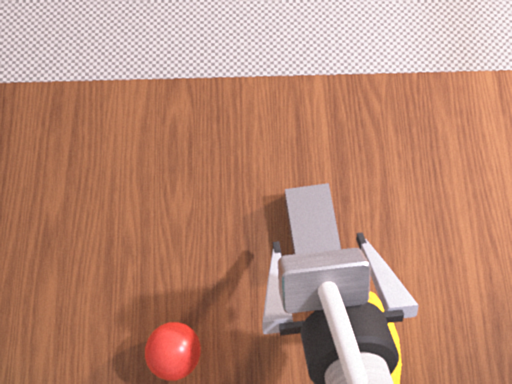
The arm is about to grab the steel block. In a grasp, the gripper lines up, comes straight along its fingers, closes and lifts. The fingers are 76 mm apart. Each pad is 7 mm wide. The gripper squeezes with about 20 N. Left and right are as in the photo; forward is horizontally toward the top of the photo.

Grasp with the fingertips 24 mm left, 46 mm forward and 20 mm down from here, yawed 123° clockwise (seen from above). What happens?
It slips out as the fingers close.
